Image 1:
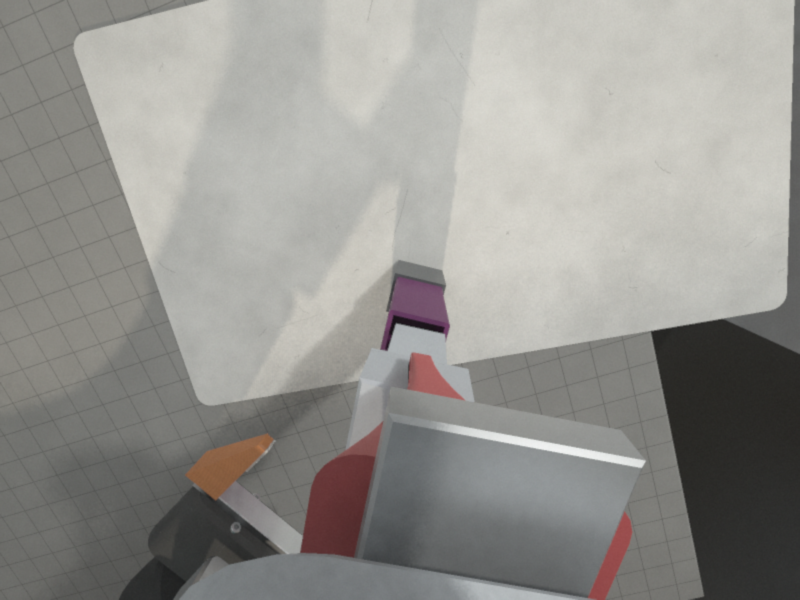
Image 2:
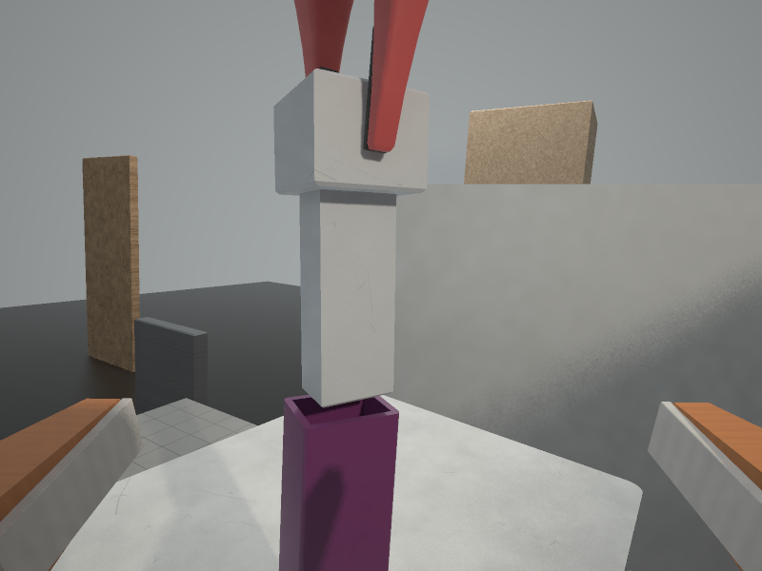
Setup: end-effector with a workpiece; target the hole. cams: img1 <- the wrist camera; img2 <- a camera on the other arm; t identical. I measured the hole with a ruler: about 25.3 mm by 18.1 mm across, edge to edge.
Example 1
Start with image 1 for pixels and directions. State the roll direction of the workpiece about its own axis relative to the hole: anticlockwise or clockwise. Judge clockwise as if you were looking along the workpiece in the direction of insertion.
Anticlockwise
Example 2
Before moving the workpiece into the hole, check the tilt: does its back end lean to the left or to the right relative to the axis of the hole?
Left
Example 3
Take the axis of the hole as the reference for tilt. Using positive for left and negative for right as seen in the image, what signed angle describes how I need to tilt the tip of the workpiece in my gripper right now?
2.1°
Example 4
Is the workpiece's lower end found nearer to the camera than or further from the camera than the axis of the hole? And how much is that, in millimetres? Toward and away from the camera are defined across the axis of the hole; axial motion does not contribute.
Further, 1.4 mm
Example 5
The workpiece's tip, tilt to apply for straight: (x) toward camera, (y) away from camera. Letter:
x
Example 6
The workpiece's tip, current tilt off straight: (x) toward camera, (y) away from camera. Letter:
y
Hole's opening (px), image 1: (414, 338)
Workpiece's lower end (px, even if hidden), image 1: (417, 344)
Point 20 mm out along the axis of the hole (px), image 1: (414, 354)
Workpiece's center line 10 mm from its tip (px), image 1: (416, 351)
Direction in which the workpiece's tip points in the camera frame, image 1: [0.07, -0.24, 0.97]
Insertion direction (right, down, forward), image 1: [0.04, -0.27, 0.96]
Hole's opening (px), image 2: (340, 405)
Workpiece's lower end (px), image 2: (347, 392)
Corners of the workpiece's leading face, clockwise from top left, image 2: (305, 390), (367, 379), (389, 393), (323, 407)
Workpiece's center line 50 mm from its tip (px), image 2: (347, 227)
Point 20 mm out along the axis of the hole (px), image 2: (344, 342)
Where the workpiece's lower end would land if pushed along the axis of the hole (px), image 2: (346, 406)
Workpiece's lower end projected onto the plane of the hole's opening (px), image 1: (417, 341)
